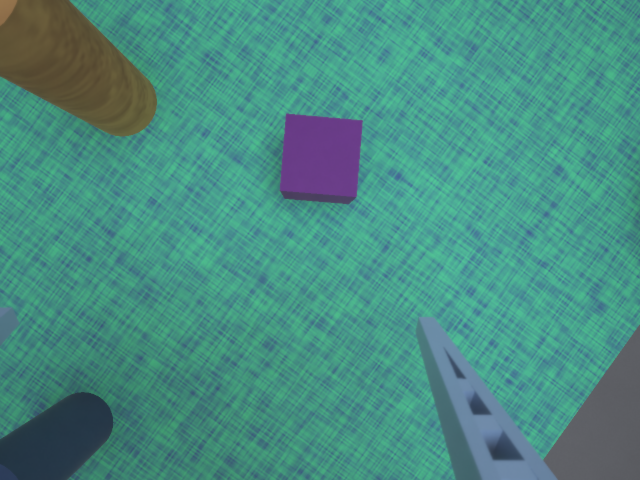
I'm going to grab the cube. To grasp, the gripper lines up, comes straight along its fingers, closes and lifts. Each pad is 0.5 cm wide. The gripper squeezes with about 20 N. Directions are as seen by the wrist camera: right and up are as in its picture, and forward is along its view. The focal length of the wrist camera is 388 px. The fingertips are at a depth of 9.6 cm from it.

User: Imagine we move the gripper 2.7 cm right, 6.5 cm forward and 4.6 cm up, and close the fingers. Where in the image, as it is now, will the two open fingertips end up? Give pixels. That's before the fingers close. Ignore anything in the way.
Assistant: (204, 172) and (442, 180)

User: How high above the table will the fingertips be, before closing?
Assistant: 2.8 cm

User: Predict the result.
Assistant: It's held firmly, and lifts cleanly.

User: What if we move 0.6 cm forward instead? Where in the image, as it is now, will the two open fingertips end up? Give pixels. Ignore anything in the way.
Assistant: (32, 313) and (411, 321)
